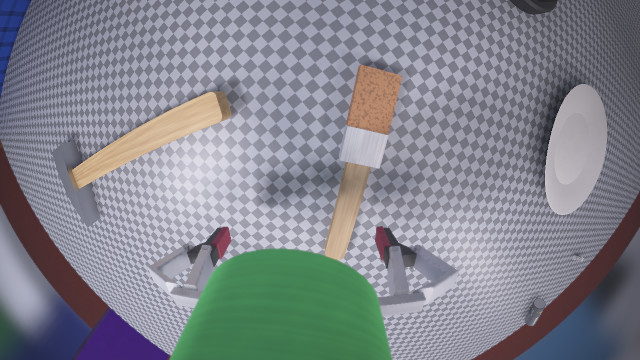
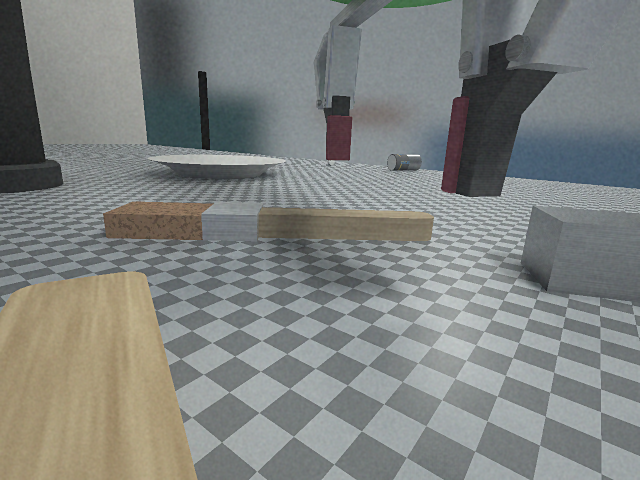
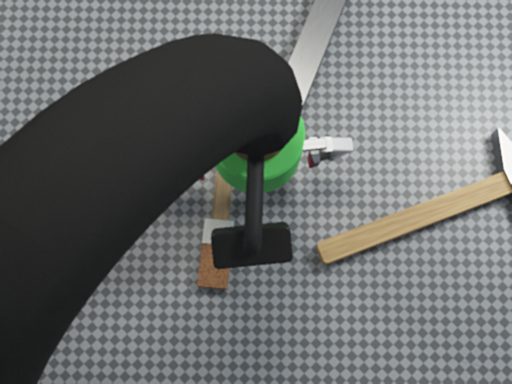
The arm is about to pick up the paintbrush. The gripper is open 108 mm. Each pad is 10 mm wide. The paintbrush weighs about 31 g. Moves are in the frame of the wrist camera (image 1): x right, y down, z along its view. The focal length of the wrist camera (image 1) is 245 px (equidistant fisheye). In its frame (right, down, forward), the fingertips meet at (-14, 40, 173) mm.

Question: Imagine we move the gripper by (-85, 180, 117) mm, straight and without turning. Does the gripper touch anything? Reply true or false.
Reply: true

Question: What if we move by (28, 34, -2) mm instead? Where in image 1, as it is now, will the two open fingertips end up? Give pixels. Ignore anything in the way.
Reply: (267, 279) and (408, 275)

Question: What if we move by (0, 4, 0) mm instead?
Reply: (230, 238) and (375, 238)

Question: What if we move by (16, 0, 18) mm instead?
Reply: (256, 229) and (389, 228)

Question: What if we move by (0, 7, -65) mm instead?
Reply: (188, 271) and (403, 274)

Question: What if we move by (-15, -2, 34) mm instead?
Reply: (228, 223) and (350, 223)

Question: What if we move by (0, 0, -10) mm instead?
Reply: (225, 236) and (378, 236)

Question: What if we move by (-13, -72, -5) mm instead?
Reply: (211, 137) and (359, 132)
